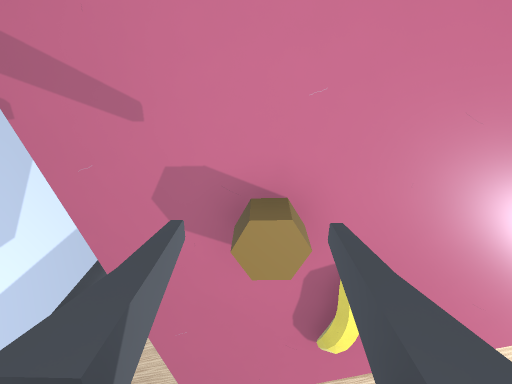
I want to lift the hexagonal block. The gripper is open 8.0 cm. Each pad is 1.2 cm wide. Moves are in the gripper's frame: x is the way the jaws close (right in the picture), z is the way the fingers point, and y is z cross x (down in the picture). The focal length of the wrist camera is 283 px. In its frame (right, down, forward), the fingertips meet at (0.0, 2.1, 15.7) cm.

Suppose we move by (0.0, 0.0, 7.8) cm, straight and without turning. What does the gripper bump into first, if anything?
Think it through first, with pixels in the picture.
Path of the gripper's tip: (256, 230) to (257, 180)
Height above the table: 7.1 cm to -0.7 cm
After 7.2 cm, a finger hits the table at (315, 178).
Answer: The table
